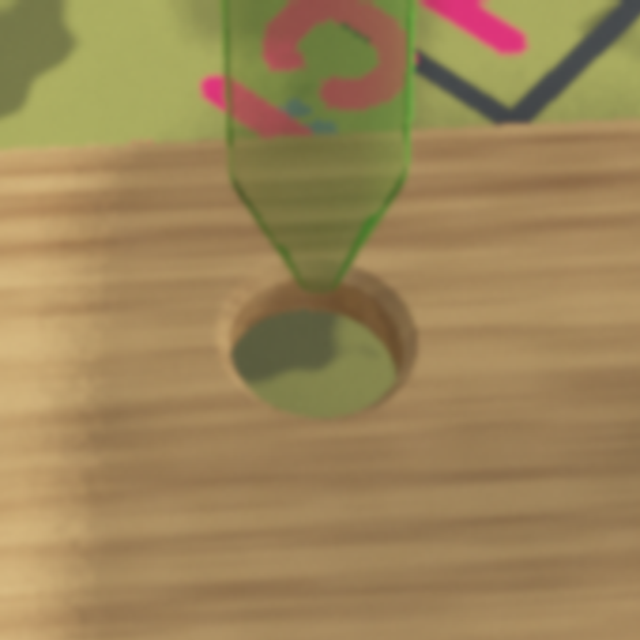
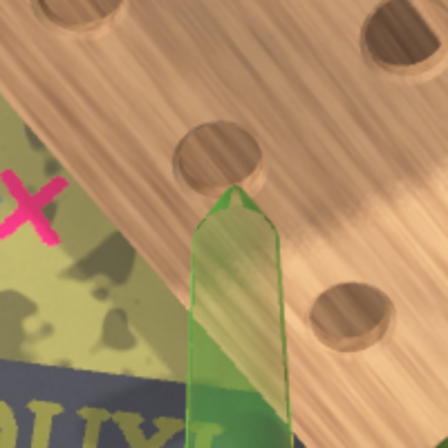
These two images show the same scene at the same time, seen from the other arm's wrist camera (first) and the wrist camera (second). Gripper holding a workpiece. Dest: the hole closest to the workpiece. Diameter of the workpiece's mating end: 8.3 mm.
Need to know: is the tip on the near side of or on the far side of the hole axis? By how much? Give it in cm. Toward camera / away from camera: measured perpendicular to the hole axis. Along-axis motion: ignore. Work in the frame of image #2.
0.01 cm to the near side
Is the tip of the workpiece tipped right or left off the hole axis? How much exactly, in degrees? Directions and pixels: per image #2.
0.6 degrees right
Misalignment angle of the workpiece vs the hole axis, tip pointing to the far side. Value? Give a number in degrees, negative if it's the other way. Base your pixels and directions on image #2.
-7.0
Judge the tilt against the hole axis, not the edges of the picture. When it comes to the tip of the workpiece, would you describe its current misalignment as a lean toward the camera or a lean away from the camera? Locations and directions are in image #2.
Toward
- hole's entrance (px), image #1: x=317, y=338
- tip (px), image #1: x=318, y=278
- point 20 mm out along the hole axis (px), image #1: x=363, y=47
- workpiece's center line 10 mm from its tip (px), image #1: x=318, y=120
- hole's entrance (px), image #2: x=220, y=164
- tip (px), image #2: x=235, y=193
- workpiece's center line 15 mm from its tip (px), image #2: x=236, y=299
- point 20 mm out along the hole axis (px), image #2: x=222, y=276
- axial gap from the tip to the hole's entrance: 0.61 cm
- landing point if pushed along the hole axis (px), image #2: x=233, y=163
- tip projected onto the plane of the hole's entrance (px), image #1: x=306, y=358
